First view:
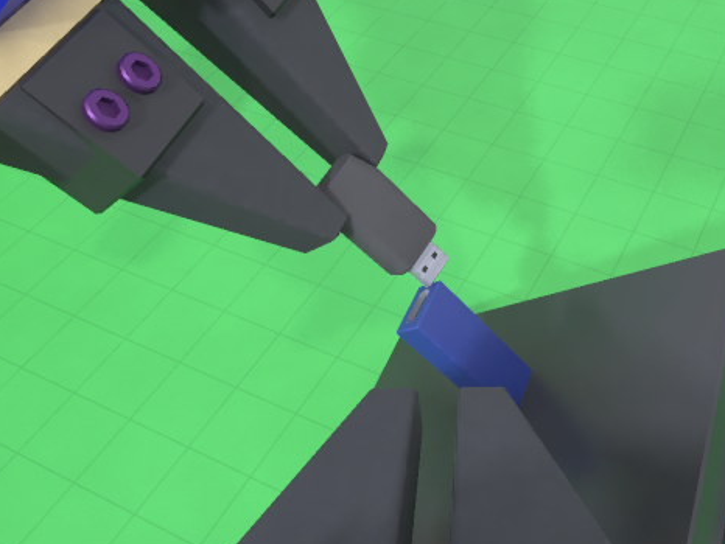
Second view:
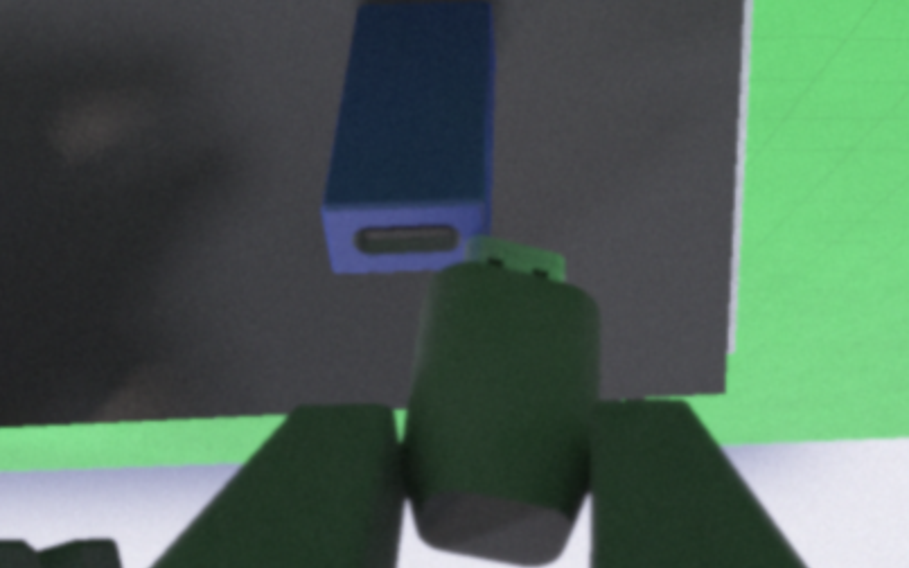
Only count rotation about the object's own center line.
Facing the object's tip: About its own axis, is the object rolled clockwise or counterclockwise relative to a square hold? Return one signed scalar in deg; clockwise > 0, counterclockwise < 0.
-19
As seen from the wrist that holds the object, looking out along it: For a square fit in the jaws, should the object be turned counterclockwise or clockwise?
counterclockwise
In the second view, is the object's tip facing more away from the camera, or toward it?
away
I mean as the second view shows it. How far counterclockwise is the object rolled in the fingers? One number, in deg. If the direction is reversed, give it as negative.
-19
